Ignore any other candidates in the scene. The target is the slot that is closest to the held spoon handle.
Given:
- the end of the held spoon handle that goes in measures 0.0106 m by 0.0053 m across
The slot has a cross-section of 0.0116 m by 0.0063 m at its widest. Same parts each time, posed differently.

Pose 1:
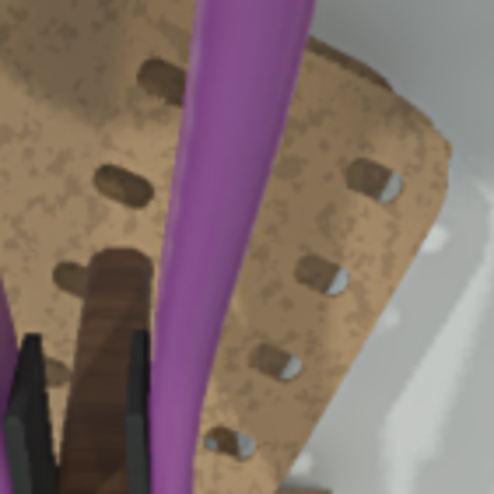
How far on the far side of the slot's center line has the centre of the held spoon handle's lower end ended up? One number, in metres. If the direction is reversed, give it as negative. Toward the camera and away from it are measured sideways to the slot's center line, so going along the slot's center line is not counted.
+0.0043
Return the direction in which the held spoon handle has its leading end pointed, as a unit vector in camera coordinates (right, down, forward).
[0.02, -0.62, 0.78]

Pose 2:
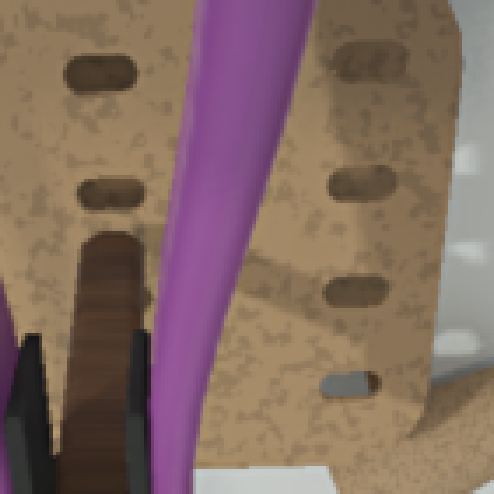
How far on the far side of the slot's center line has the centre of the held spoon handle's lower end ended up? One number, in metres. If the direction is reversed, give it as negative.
+0.0039
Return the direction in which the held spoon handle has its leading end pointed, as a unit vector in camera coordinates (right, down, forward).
[0.00, -0.66, 0.75]

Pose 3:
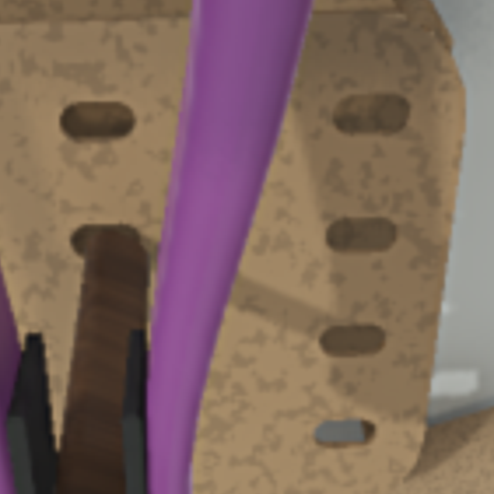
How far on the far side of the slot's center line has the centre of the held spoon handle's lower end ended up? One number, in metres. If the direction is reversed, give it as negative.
-0.0004
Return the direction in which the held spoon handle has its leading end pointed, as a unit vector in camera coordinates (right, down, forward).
[0.02, -0.65, 0.76]

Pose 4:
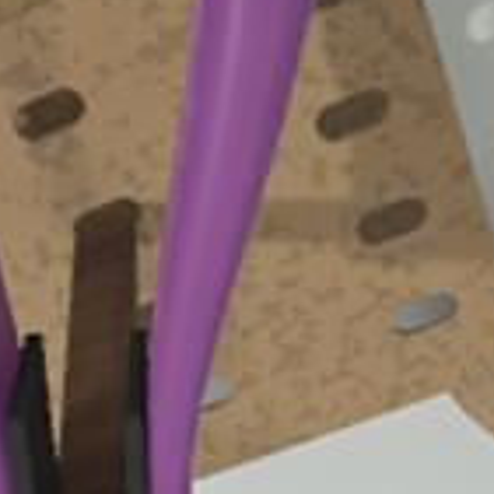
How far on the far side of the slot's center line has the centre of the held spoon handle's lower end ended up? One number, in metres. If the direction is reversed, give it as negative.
+0.0002
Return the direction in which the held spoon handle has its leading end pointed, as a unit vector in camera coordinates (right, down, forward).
[-0.01, -0.69, 0.73]

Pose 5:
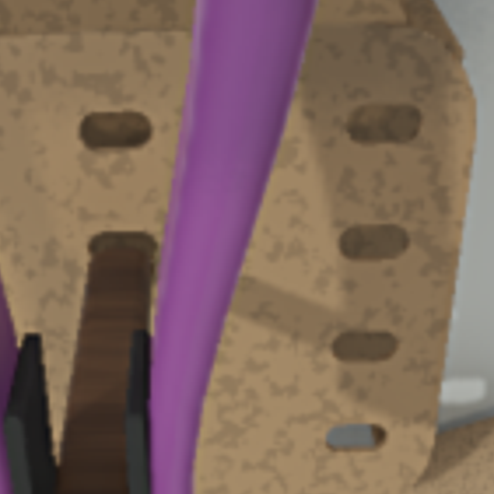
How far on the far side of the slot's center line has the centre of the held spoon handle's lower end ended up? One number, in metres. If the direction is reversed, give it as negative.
0.0000
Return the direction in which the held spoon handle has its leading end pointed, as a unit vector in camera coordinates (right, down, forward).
[0.02, -0.62, 0.78]
